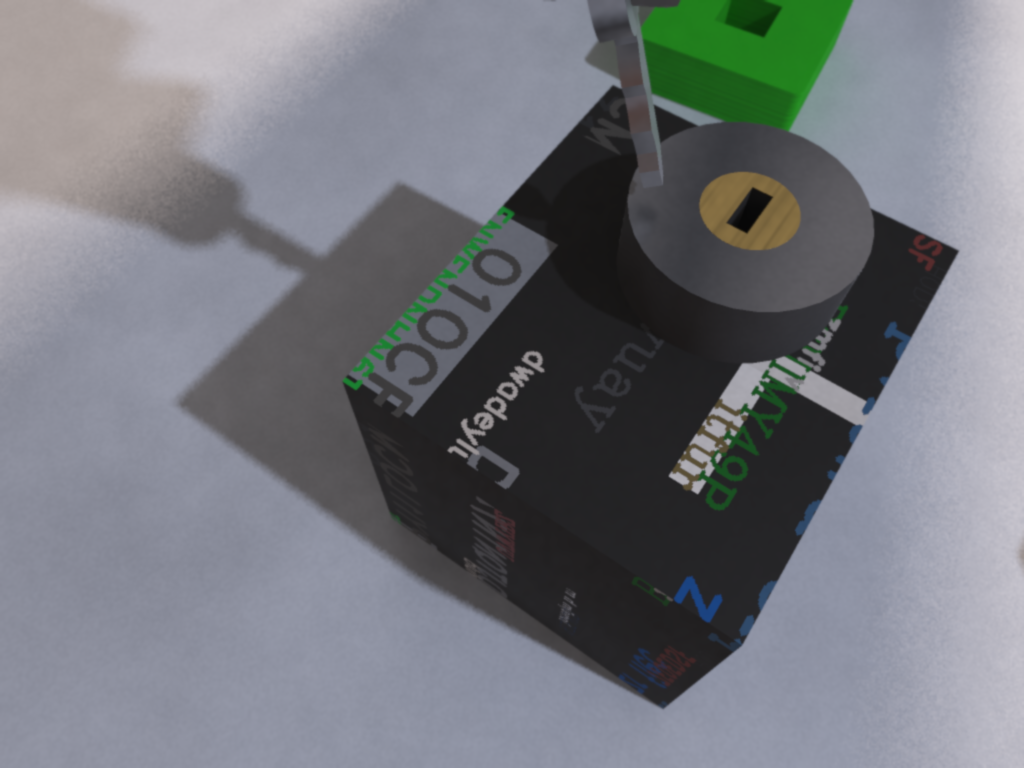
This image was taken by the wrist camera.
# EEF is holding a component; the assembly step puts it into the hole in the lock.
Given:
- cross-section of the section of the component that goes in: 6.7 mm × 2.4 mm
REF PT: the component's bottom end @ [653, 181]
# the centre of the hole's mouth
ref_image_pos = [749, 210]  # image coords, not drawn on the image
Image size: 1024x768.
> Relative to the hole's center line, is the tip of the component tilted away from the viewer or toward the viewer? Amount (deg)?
7 deg toward
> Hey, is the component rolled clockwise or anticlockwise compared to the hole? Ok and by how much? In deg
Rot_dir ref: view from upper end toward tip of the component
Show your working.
Across its tip, its midline runs from [643, 183] to [663, 180]
Matched to the hole, that would run from [645, 180] to [661, 183]
So it's rolled about 29° anticlockwise
Final answer: 29 deg anticlockwise
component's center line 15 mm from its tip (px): [633, 71]
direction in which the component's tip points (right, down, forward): [0.27, 0.64, 0.72]
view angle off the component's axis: 54 deg
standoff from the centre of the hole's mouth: 3.2 mm
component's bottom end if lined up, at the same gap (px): [756, 192]
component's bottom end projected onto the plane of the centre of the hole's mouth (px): [649, 199]
